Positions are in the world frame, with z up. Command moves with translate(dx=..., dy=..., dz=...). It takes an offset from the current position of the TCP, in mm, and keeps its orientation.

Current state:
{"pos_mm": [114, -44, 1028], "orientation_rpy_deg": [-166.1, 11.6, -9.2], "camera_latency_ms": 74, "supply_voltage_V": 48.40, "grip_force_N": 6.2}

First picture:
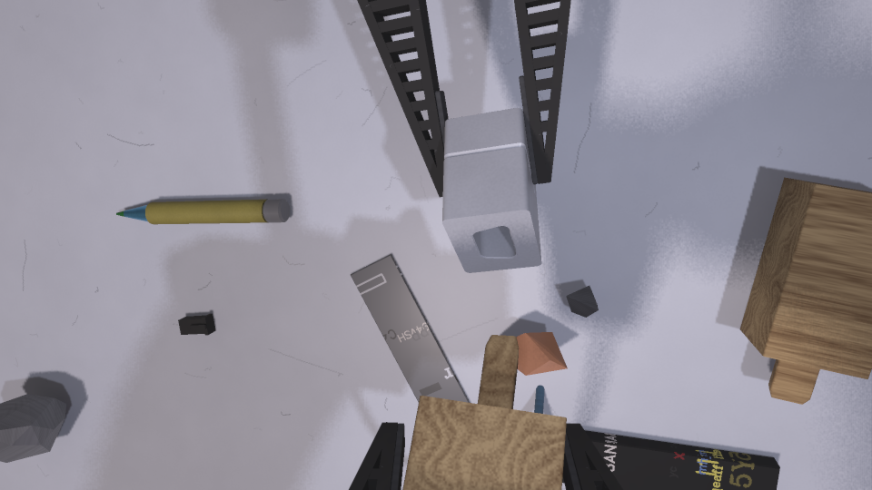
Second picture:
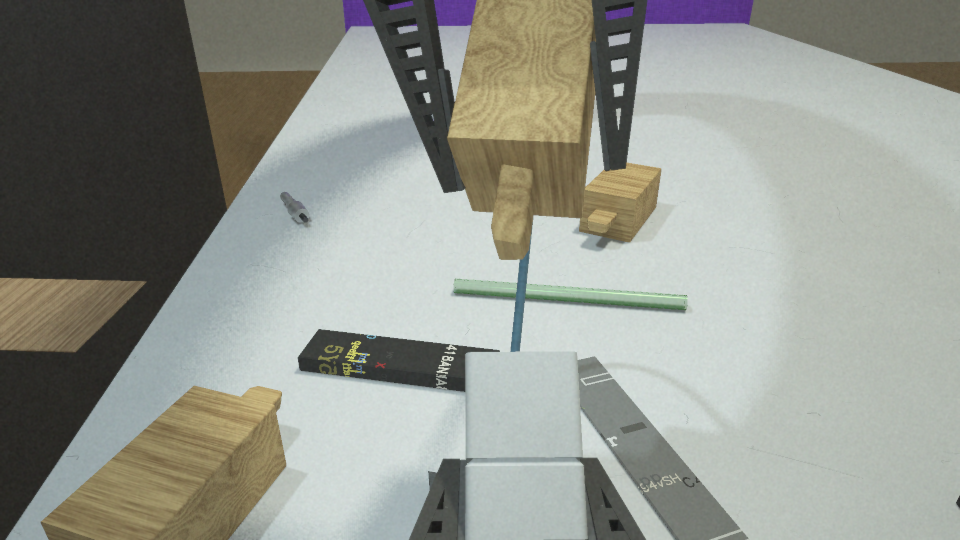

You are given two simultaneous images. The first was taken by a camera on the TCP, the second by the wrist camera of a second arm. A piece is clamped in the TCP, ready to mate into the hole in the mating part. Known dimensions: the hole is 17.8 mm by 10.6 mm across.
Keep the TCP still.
translate(dx=0, dy=0, dz=0)
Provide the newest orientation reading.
[-166.1, 11.6, -9.2]
